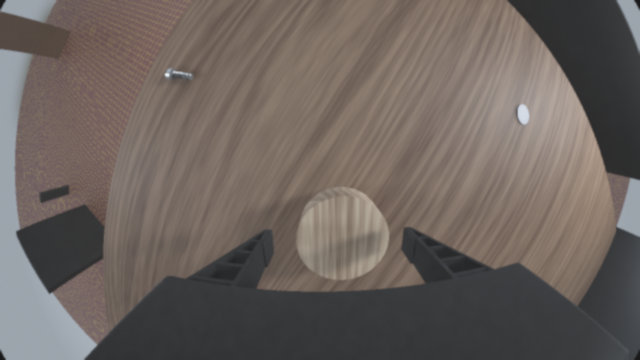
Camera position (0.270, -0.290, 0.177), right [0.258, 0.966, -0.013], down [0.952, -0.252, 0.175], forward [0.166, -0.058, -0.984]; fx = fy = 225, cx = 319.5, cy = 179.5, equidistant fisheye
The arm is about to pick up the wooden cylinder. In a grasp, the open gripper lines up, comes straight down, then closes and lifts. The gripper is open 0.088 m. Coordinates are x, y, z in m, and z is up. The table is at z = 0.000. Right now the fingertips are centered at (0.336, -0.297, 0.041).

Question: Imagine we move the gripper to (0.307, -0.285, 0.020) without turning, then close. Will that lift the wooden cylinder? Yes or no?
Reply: No
